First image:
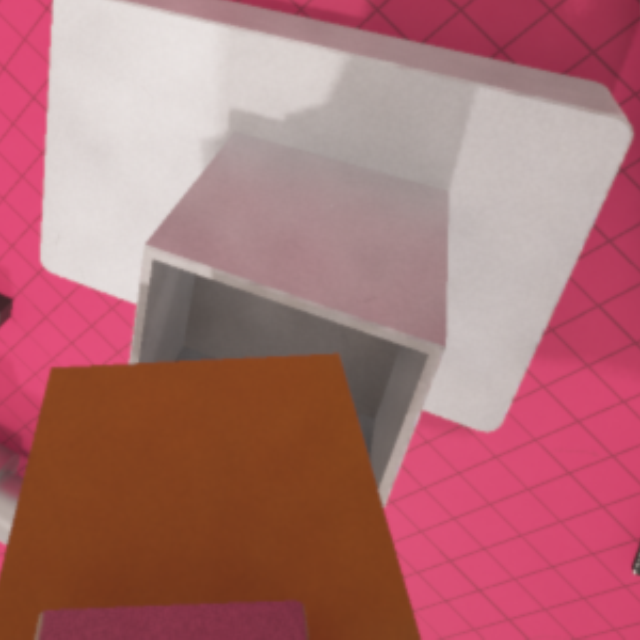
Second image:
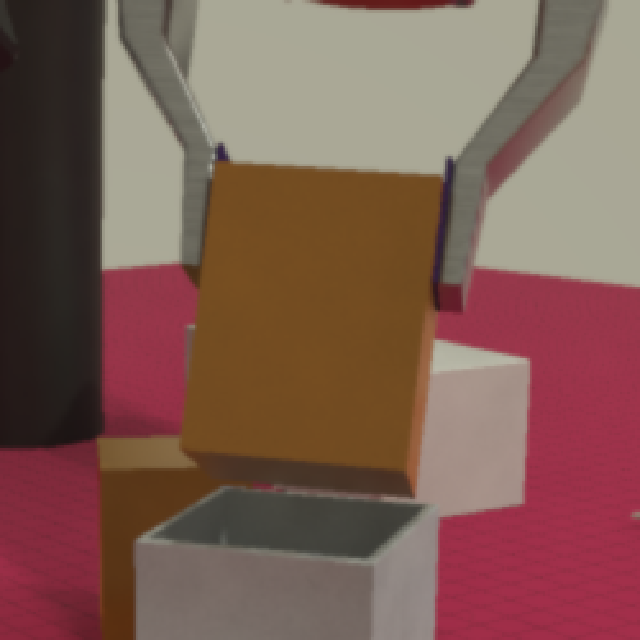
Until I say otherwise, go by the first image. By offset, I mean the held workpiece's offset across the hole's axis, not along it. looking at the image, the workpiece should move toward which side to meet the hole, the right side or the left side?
the right side

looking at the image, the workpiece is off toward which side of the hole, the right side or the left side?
the left side

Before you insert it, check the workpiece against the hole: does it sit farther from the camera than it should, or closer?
Farther

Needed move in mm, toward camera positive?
4.2 mm

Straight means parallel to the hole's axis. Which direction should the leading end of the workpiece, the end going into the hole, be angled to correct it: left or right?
right

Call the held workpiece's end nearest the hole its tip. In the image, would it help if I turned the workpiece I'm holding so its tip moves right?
Yes

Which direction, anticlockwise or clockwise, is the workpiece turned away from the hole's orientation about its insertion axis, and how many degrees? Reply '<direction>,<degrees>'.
anticlockwise,11.3
